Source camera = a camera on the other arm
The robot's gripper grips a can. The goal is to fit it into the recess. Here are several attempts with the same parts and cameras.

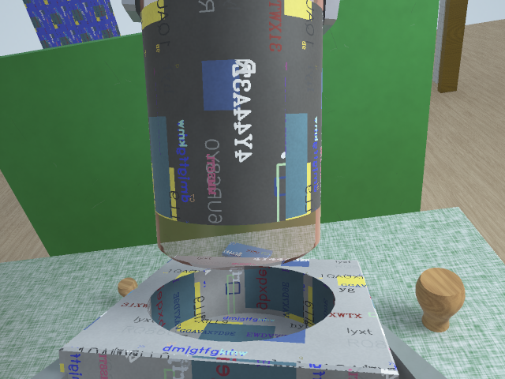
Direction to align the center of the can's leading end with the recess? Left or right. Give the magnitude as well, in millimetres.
right, 0.4 mm

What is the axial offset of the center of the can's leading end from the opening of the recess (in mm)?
19.7 mm

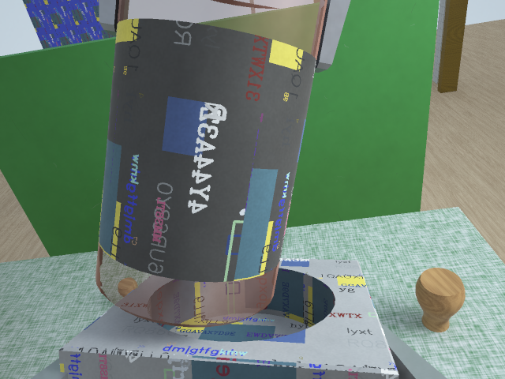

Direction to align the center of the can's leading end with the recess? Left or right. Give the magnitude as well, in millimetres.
right, 19.1 mm

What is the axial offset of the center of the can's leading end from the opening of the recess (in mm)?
8.6 mm
